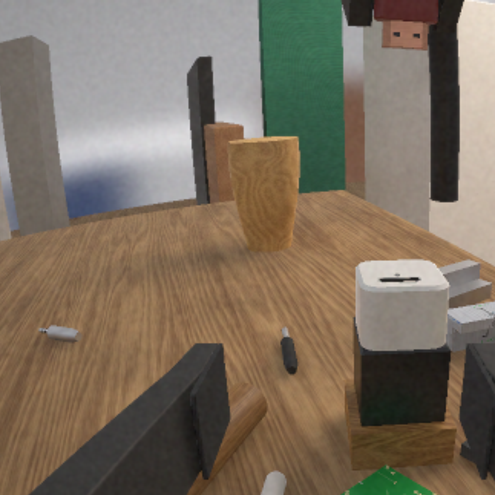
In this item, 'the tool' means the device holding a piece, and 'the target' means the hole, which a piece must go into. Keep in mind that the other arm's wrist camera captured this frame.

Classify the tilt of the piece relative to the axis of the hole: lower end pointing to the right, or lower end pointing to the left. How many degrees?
Left, 2°
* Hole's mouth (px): [399, 280]
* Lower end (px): [404, 48]
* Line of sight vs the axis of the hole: 71°
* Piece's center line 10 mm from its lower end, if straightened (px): [404, 18]
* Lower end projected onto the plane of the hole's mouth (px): [402, 285]
